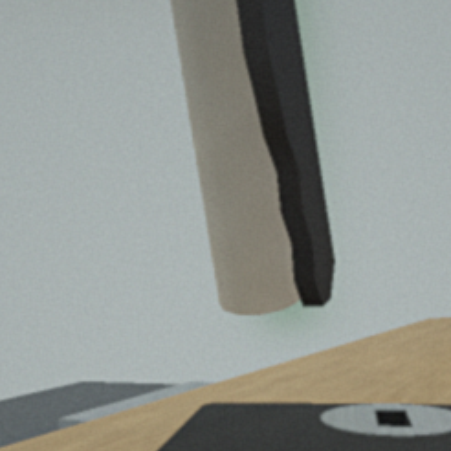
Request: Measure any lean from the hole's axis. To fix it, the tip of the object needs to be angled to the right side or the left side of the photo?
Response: It needs to be angled to the left side.
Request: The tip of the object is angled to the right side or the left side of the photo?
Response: It is angled to the right side.
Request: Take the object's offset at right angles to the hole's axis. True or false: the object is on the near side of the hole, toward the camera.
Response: False
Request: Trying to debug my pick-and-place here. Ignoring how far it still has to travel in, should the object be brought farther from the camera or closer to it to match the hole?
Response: Closer
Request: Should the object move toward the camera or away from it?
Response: toward
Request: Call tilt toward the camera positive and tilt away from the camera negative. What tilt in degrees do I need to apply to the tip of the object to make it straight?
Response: +19.5°
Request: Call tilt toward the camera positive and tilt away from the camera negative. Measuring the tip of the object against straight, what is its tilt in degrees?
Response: -19.5°
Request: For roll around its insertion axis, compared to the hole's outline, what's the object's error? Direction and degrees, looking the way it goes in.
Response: Clockwise 24.1°
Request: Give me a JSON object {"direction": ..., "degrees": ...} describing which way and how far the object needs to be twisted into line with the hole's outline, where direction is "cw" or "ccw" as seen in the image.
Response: {"direction": "ccw", "degrees": 24.1}
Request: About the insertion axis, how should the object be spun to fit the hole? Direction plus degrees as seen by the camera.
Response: CCW 24.1°
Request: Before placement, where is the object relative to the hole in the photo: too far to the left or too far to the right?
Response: It's too far to the left.
